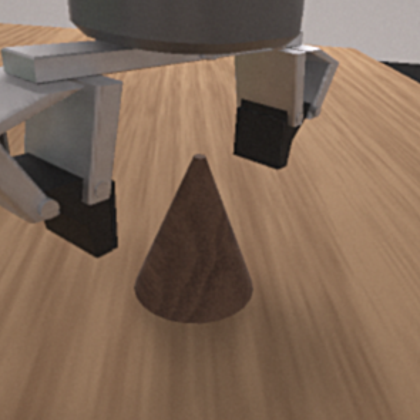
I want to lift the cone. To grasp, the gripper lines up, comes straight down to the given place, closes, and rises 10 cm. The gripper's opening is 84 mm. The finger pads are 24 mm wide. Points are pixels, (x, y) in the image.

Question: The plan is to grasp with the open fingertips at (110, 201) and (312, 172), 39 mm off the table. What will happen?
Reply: It's held firmly, and lifts cleanly.
